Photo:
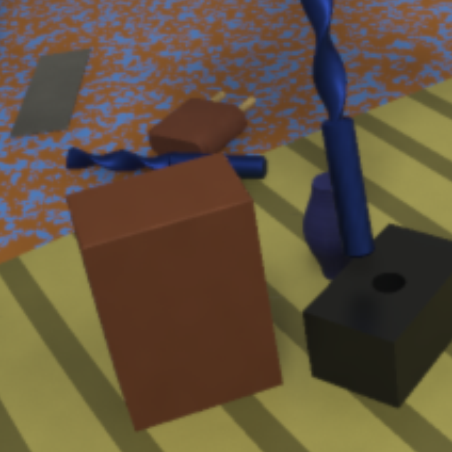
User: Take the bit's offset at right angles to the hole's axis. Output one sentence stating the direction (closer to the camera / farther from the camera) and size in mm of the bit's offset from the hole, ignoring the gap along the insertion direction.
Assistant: The bit is 3 mm farther from the camera.
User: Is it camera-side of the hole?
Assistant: No.
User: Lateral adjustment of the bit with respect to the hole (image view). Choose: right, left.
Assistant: Right
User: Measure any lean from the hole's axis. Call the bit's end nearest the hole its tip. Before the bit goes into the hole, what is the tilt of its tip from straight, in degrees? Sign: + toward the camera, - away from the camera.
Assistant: +19°
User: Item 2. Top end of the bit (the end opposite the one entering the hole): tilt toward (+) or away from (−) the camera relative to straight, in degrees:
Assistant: -19°
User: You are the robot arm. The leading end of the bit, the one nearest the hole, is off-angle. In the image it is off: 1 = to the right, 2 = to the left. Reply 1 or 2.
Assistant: 1
